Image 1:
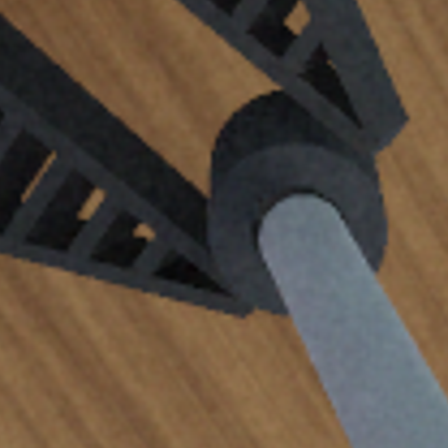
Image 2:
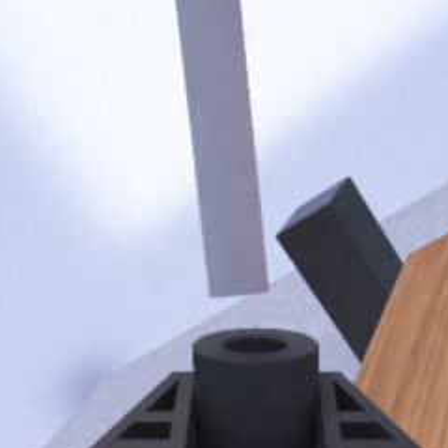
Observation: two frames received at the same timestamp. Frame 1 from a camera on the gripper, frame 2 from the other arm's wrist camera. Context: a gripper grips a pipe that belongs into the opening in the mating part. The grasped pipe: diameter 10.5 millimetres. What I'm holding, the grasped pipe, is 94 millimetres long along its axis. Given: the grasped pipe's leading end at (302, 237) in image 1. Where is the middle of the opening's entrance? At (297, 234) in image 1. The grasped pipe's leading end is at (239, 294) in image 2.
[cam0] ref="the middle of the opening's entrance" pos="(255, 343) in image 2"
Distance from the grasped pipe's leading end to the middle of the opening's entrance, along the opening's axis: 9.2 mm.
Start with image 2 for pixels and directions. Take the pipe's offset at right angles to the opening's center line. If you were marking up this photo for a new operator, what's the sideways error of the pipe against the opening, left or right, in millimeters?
Left, 3 mm

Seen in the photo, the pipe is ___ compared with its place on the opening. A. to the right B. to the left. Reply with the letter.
B

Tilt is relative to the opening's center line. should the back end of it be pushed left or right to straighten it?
right

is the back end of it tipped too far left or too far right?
left

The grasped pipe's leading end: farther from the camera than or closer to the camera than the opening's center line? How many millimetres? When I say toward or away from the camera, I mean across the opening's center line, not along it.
Closer, 2 mm

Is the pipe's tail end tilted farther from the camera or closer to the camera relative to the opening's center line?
Farther

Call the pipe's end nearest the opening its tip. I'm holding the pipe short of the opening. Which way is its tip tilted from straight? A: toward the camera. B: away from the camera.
A
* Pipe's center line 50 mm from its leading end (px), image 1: (402, 428)
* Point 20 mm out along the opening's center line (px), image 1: (301, 297)
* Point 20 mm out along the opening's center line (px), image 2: (254, 229)
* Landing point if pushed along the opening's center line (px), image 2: (240, 345)
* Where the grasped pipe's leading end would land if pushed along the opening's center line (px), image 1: (300, 210)

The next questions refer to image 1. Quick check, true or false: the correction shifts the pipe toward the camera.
False
